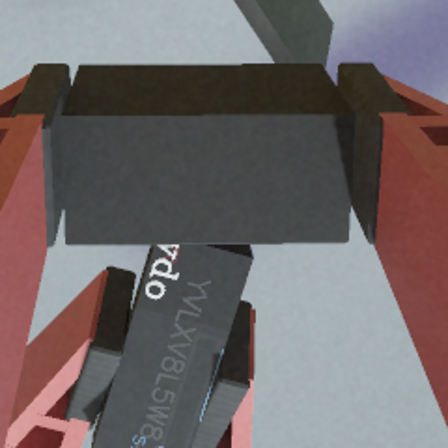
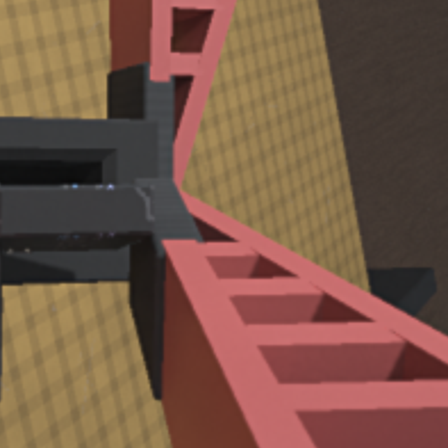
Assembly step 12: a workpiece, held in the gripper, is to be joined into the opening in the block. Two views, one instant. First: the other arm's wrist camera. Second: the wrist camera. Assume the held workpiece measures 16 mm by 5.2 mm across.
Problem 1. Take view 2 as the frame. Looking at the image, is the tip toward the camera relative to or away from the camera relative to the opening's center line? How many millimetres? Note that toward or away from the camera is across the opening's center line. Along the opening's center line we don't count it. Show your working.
View 2: tip at [59, 233], opening at [42, 192]
View 1: tip at [206, 236], opening at [208, 210]
Let g be the gap along the axis, d the offset away from view 2's camera, and s the offset downward in view 2
s ≈ 6.0 mm
In view 2 it looks 1.8 mm out along the axis: 0.31 g + 0.95 d - 0.06 s = 1.8
In view 1 it looks 4.2 mm out along the axis: 0.9 g - 0.01 d - 0.44 s = 4.2
Solving: g = 7.6 mm, d = -0.2 mm
Answer: toward, 0.2 mm
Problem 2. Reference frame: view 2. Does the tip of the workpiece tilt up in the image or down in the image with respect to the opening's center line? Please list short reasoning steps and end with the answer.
Tip at [59, 233]
30 mm back along its center line: [70, 218]
If it were straight, that would be at [144, 234]
The difference has a component of 19.5 px up in the image
At about 8.84 px/mm, that's 19.5 / 8.84 = 2.2 mm
Its rear end leans asin(2.2 / 30) = 4° that way, so its tip points down in the image
Answer: down
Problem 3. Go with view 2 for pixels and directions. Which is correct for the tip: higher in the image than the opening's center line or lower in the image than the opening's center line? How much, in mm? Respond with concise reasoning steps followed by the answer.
Tip at [59, 233], opening at [42, 192]
Gap along the axis ≈ 7.5 mm
Pushed straight in, it lands at [43, 232]
Its miss has a component of 40.2 px down in the image
Scale that way ≈ 6.7 px/mm
Offset = 40.2 / 6.7 = 6.0 mm
Answer: lower, 6.0 mm
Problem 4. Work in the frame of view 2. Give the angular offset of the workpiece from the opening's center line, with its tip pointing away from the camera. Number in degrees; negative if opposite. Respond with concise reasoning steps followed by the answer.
Tip at [59, 233]
30 mm back along its center line: [70, 218]
If it were straight, that would be at [144, 234]
The difference has a component of 68.9 px toward the camera
At about 8.17 px/mm, that's 68.9 / 8.17 = 8.4 mm
Its rear end leans asin(8.4 / 30) = 16° that way, so its tip points away from the camera
Answer: 16
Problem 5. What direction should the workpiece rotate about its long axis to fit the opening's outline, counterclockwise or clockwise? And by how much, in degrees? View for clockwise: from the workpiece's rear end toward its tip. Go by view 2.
0 deg
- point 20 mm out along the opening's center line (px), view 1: [207, 325]
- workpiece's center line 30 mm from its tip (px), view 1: [155, 397]
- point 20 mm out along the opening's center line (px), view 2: [89, 187]
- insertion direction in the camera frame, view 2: [-0.31, 0.07, 0.95]
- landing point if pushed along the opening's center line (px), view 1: [206, 193]
